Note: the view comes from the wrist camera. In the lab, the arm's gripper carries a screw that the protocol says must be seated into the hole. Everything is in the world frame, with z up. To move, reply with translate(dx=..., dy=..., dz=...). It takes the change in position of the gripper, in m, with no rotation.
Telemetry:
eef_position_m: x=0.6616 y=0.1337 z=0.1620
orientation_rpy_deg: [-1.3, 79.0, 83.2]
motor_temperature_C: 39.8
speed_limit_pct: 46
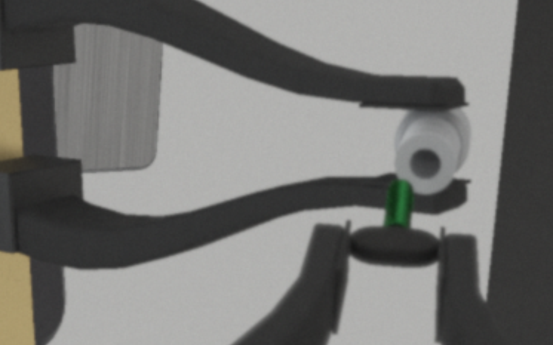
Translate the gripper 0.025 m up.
translate(dx=0.0000, dy=0.0000, dz=0.0250)
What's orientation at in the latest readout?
[-1.3, 79.0, 83.2]
